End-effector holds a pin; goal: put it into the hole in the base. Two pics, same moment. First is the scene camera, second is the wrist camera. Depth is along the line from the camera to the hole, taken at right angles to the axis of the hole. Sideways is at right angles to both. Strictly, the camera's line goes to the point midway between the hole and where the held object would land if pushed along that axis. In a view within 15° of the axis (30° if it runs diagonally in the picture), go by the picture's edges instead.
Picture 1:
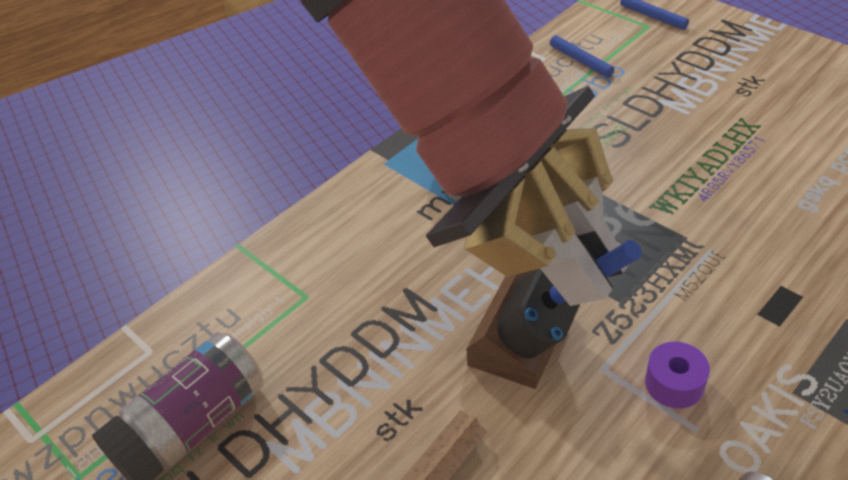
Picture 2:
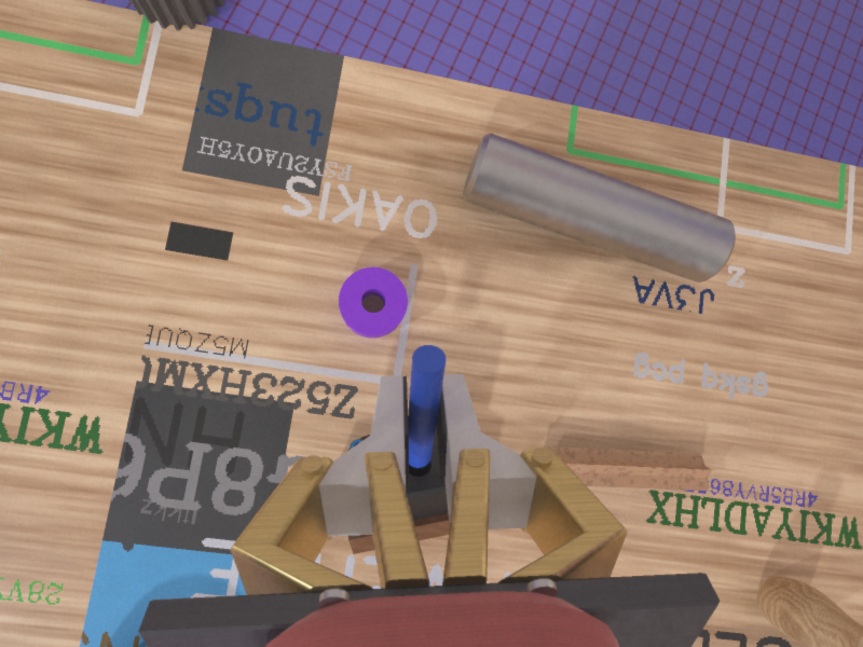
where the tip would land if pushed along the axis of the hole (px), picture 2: (418, 463)
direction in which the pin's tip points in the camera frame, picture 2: [-0.07, 0.65, 0.76]
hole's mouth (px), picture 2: (418, 464)
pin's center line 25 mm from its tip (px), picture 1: (592, 273)
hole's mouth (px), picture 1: (549, 300)
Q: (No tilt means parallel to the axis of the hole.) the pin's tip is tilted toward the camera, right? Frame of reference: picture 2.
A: yes
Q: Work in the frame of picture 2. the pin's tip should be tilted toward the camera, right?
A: no
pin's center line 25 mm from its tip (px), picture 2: (422, 414)
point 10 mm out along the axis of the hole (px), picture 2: (418, 450)
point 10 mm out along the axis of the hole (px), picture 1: (562, 291)
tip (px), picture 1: (558, 294)
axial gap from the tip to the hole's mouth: 6 mm
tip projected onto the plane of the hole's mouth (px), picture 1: (550, 300)
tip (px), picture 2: (418, 455)
